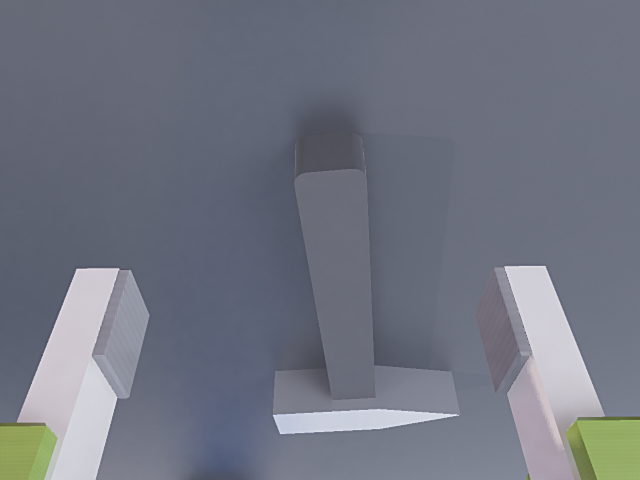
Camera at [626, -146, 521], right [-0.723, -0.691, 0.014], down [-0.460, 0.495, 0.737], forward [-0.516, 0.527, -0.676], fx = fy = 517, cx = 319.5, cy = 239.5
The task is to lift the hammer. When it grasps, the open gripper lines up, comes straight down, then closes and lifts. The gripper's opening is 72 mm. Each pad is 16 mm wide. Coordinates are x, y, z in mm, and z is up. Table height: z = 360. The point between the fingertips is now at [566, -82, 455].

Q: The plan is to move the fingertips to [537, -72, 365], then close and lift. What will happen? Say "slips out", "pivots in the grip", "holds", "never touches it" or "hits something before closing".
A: pivots in the grip
